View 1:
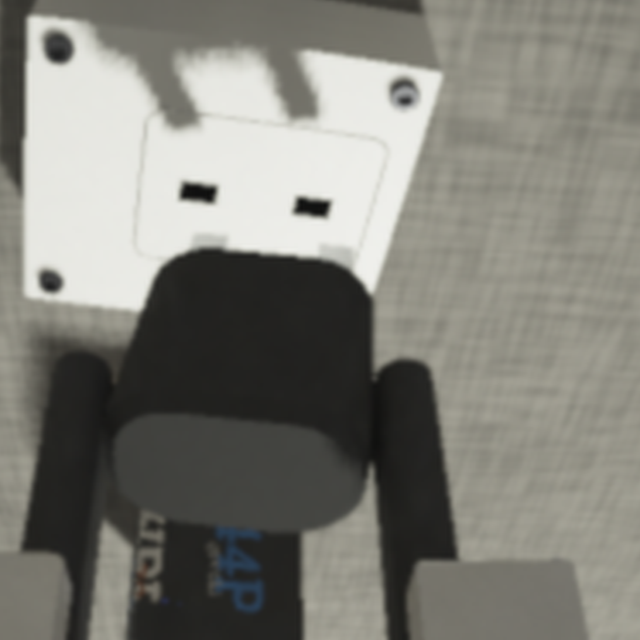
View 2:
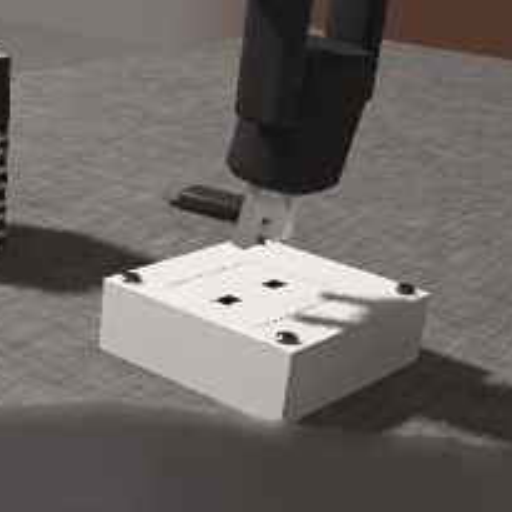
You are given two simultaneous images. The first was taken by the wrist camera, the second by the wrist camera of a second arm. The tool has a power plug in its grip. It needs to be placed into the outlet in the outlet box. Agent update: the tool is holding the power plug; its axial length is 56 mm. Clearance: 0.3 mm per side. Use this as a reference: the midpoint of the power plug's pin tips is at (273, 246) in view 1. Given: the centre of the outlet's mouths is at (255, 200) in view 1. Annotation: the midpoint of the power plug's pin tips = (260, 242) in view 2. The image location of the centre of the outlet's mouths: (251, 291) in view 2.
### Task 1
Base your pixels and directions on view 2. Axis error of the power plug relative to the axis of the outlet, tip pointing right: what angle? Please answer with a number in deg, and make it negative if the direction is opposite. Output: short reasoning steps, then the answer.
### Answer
Tip at (260, 242)
50 mm back along its center line: (316, 65)
If it were straight, that would be at (285, 60)
The difference has a component of 31.8 px right
At about 3.84 px/mm, that's 31.8 / 3.84 = 8.3 mm
Its back end leans asin(8.3 / 50) = 10° that way, so its tip points left
=> -10
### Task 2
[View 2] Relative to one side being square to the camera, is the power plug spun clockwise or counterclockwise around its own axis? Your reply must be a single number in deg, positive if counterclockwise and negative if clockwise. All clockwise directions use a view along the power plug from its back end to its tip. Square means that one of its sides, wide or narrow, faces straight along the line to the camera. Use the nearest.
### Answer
-24
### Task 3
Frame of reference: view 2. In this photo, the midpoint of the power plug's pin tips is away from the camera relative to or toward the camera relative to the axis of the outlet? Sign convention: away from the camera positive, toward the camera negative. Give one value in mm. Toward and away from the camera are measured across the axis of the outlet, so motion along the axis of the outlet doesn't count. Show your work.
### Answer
View 2: tip at (260, 242), outlet at (251, 291)
View 1: tip at (273, 246), outlet at (255, 200)
Let g be the gap along the axis, d the offset away from view 2's camera, and s the offset to the right in view 2
s ≈ 0.6 mm
In view 2 it looks 13.9 mm out along the axis: 0.94 g + 0.34 d = 13.9
In view 1 it looks 3.3 mm across the axis (right is positive): -0.9 d - 0.44 s = 3.3
Solving: g = 16.2 mm, d = -4.0 mm
=> -4.0
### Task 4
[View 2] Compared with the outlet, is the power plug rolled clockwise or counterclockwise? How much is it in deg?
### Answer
counterclockwise, 8°
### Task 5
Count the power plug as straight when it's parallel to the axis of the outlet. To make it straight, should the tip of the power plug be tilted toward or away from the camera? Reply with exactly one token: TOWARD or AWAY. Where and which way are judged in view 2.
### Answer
AWAY
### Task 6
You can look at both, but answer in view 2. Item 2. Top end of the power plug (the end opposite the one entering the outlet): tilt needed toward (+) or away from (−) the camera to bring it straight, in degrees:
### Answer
2°
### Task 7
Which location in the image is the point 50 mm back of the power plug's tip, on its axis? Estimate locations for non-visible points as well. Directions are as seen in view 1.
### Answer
(237, 446)
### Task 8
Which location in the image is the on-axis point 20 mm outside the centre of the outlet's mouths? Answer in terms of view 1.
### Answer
(254, 270)
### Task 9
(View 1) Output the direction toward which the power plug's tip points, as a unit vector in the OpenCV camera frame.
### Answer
[0.10, -0.60, 0.79]
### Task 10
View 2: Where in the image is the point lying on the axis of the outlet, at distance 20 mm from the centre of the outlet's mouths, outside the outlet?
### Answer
(260, 225)
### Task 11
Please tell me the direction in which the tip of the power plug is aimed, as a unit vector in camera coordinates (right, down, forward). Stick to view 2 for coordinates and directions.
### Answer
[-0.24, 0.88, 0.41]
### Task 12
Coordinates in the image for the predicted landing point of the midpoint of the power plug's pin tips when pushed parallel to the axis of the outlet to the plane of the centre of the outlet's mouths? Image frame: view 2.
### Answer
(253, 296)
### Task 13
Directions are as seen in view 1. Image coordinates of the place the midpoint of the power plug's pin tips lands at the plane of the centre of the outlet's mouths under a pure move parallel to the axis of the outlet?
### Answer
(273, 191)
